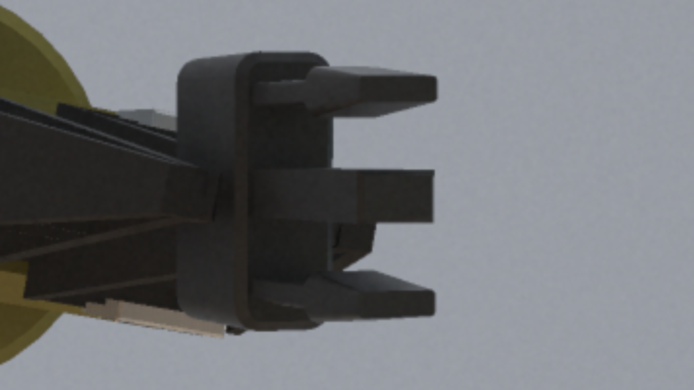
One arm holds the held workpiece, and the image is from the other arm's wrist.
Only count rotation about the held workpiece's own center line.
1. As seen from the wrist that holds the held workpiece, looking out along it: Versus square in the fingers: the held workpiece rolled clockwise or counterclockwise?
clockwise

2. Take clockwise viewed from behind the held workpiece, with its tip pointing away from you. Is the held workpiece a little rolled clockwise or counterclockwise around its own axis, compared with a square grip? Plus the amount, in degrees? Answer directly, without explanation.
11° clockwise
